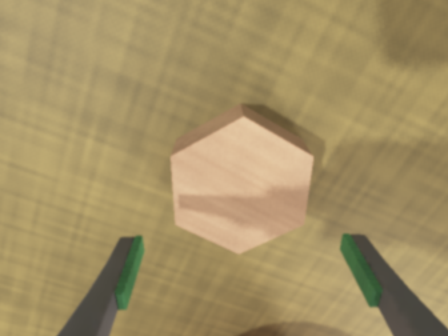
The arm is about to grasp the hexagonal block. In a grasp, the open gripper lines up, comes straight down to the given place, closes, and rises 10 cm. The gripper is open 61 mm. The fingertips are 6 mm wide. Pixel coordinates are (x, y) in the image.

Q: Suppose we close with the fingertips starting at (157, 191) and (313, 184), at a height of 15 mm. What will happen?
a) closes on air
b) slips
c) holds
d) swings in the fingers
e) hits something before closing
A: c
